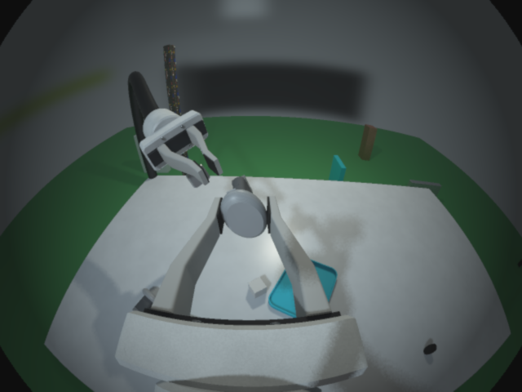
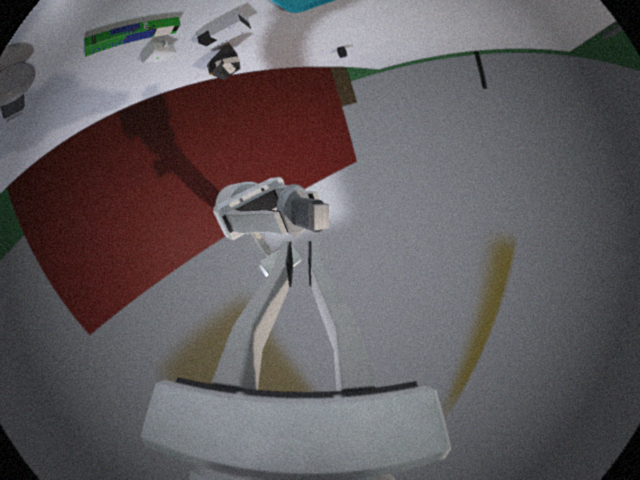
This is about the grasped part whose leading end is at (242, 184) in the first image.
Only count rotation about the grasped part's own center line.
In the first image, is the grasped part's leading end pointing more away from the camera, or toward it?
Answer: away
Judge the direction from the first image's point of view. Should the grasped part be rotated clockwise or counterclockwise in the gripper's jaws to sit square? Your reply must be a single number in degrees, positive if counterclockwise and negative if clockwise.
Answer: -21
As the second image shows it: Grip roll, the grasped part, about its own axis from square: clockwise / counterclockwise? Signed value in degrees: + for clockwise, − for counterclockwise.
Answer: 21
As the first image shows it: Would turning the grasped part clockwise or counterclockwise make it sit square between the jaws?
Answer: clockwise
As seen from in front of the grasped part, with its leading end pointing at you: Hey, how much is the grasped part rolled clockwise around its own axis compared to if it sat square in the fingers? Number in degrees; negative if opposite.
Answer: 21
